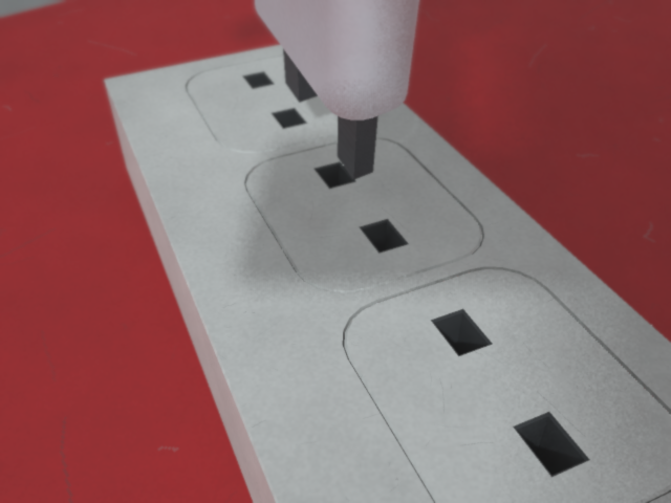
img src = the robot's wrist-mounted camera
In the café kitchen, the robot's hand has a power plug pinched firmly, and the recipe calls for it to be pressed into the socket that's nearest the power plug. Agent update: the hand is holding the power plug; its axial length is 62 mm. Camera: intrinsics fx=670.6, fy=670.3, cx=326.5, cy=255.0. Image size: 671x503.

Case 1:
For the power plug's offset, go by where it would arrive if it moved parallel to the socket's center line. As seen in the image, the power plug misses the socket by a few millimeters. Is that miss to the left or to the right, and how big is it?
To the left, 5.7 mm

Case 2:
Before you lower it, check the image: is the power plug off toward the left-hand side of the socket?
Yes

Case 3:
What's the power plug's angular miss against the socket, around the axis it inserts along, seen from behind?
4 degrees counterclockwise

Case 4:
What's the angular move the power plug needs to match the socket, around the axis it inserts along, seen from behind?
4 degrees clockwise

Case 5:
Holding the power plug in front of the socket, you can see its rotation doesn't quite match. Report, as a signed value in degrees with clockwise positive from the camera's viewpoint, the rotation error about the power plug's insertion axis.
-4 degrees

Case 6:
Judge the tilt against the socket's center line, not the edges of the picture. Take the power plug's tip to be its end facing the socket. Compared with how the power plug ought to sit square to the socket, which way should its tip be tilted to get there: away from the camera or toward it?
Toward it

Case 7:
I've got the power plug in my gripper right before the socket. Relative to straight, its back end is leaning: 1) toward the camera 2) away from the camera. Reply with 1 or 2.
1

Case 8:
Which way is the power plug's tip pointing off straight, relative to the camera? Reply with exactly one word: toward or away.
away

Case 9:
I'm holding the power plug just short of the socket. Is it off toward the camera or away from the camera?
It's off away from the camera.
